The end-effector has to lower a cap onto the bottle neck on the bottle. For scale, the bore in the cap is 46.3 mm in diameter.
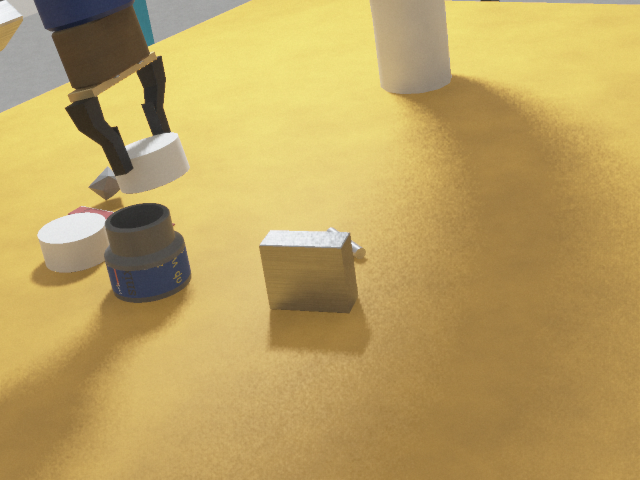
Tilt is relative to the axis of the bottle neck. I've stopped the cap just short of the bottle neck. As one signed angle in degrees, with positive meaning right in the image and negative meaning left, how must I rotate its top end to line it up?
8.0°
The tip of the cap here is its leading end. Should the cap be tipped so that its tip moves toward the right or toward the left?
Its tip should move toward the left.
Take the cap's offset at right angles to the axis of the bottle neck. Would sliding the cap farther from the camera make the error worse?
Yes
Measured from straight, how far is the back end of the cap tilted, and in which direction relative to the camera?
7.3°, away from the camera
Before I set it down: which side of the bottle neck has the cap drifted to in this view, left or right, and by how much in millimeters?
Right, 18.3 millimeters
